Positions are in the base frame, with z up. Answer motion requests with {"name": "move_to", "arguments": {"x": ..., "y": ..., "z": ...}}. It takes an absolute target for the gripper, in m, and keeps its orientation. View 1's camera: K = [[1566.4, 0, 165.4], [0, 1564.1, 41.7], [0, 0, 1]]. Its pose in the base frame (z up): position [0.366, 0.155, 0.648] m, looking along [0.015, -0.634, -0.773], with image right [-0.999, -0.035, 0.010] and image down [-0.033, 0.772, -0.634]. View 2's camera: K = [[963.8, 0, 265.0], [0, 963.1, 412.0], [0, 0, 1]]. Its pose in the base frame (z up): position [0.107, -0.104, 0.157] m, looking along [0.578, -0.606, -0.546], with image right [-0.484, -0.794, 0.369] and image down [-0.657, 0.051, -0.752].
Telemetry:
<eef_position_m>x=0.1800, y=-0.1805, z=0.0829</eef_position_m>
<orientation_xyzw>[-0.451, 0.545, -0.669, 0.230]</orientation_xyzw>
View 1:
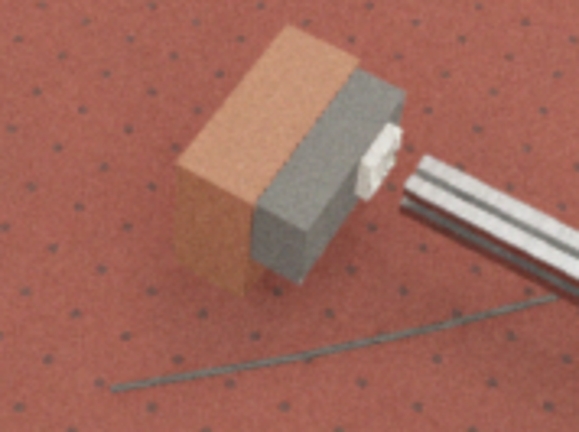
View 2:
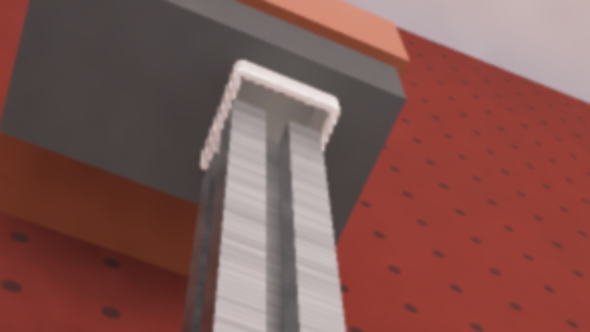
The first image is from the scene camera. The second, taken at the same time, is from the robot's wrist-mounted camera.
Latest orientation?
[-0.451, 0.545, -0.669, 0.230]
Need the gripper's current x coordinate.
0.1800
